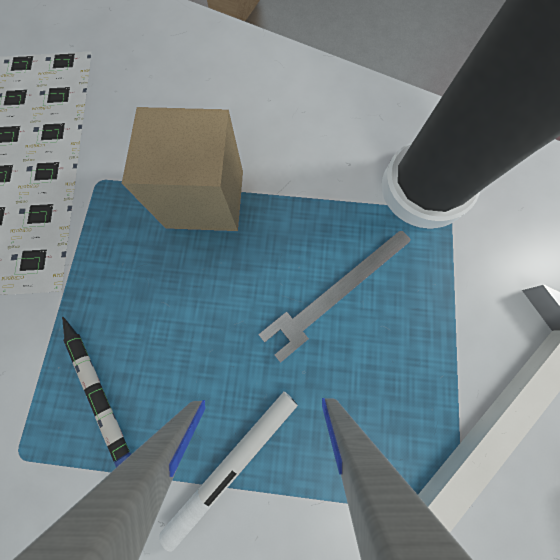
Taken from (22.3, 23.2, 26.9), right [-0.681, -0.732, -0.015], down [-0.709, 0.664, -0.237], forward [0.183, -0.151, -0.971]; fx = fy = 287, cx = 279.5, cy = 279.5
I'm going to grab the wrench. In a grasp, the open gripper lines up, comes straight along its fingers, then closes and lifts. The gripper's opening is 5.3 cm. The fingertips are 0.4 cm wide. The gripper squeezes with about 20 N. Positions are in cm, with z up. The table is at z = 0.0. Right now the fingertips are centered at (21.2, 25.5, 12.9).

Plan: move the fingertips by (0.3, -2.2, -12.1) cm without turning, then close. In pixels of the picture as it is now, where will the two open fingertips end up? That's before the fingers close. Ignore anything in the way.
(259, 357) and (320, 356)

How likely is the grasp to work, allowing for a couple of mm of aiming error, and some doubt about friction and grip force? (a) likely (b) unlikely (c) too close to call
b
